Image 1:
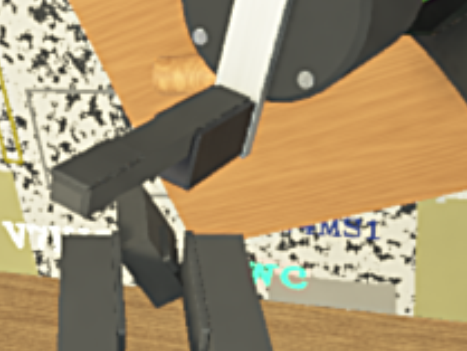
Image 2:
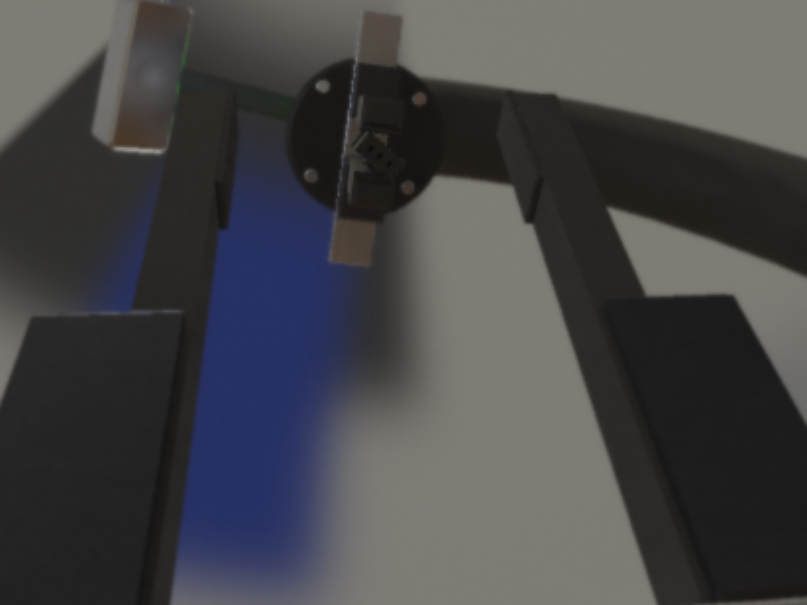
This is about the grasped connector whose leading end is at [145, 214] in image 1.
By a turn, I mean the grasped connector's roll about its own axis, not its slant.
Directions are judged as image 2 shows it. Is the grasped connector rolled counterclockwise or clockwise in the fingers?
Clockwise

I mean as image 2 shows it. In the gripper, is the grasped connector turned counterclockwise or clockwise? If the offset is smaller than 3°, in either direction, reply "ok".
Clockwise

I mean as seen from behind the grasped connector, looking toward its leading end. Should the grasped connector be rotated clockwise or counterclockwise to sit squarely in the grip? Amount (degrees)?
31.9° clockwise

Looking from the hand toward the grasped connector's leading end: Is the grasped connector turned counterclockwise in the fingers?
Yes
